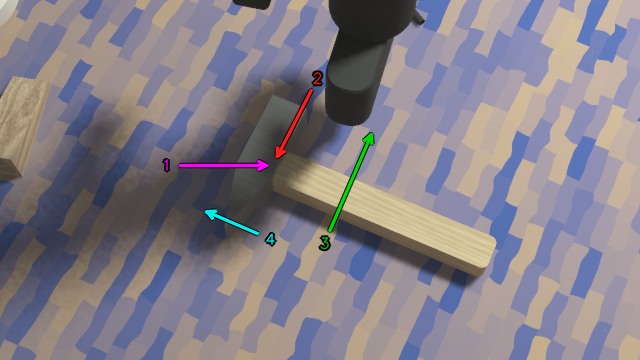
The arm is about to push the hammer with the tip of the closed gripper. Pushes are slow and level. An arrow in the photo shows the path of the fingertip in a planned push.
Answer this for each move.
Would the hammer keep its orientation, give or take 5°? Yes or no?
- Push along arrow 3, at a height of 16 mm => No
